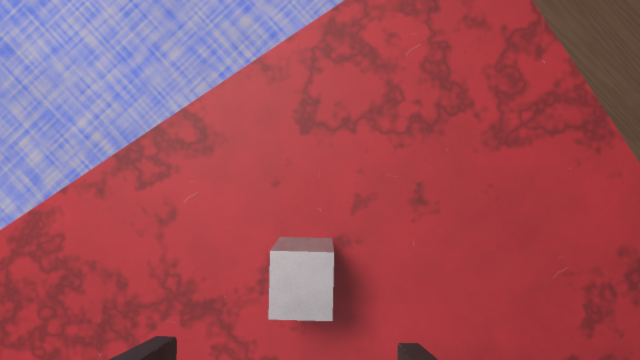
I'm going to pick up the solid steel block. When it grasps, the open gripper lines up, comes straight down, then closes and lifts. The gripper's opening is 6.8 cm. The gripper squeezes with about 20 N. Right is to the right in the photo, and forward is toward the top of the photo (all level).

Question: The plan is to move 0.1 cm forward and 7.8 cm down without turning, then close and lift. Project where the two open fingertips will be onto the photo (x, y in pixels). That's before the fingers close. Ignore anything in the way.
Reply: (232, 281) and (368, 285)

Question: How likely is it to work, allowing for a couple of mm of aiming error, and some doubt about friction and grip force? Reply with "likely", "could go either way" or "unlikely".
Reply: could go either way
